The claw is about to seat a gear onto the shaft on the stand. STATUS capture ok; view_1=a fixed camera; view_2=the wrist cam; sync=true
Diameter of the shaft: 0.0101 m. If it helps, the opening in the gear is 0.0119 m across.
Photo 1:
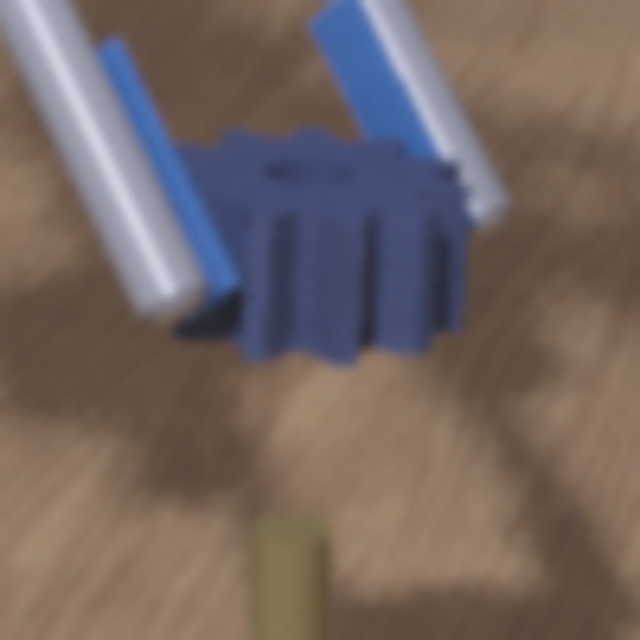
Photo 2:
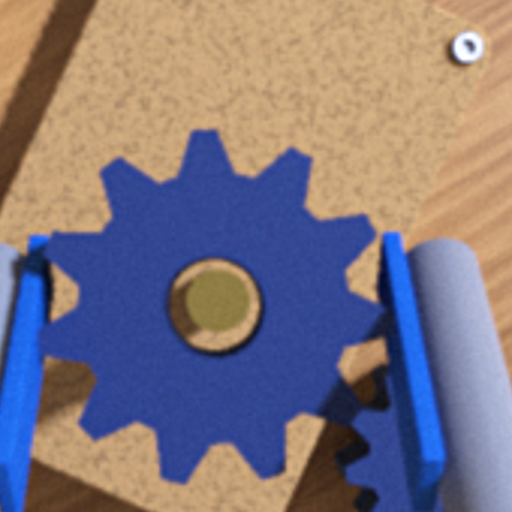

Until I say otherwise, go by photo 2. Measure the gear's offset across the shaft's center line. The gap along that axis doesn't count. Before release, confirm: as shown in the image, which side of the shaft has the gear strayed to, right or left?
Left
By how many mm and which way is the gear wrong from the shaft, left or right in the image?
1.3 mm left
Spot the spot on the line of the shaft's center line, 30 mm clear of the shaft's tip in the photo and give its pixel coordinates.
(223, 305)
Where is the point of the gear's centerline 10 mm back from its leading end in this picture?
(213, 306)
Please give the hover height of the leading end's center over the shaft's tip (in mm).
30.2 mm
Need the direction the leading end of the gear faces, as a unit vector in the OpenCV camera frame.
[0.00, 0.01, 1.00]
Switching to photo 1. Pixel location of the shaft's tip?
(291, 528)
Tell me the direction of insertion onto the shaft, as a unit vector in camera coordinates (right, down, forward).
[0.01, 0.97, 0.26]
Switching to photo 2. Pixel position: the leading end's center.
(214, 304)
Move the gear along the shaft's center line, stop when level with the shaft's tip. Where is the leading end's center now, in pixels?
(210, 299)
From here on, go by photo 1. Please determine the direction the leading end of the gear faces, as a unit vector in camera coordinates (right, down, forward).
[-0.01, 0.97, 0.25]
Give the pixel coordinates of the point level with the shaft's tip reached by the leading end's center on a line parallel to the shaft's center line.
(299, 526)
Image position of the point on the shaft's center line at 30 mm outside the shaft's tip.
(296, 316)
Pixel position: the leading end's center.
(304, 312)
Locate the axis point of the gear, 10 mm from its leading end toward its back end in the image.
(307, 240)
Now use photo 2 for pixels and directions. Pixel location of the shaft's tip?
(218, 300)
